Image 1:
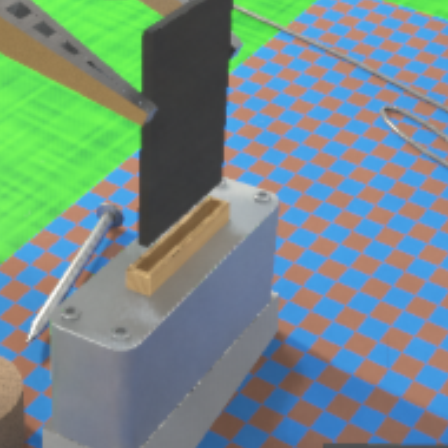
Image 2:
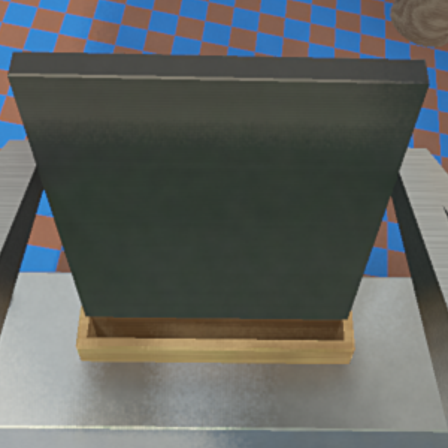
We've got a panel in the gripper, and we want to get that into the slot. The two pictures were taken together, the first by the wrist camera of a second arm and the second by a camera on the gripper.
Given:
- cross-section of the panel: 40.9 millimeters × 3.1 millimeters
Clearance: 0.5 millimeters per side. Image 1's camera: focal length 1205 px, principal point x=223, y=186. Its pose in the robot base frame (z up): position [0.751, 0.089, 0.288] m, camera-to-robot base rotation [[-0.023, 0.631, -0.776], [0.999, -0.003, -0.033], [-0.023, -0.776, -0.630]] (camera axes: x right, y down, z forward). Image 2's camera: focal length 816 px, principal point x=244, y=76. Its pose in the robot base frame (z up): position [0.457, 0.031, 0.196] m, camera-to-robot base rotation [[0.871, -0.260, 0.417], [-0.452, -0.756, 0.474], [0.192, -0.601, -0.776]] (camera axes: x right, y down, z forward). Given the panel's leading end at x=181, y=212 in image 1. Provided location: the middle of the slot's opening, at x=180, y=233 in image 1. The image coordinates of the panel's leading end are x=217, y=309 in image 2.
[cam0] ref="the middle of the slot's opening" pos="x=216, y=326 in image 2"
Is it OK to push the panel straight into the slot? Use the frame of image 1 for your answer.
Yes. It's lined up and straight, so slide it straight in.
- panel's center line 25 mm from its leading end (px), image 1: x=185, y=132
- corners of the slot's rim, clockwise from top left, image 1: x=134, y=267, x=211, y=198, x=223, y=202, x=147, y=272
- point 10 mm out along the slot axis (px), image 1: x=182, y=203
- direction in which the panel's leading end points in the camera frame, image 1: [-0.05, 0.86, 0.51]
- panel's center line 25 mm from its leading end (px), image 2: x=218, y=236
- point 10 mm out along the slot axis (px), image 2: x=216, y=302
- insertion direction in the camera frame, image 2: [-0.03, 0.61, 0.79]
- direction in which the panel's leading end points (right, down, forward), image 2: [-0.03, 0.61, 0.79]
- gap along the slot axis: 7.2 mm
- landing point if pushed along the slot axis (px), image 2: x=216, y=326
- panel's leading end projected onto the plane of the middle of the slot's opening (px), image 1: x=181, y=233
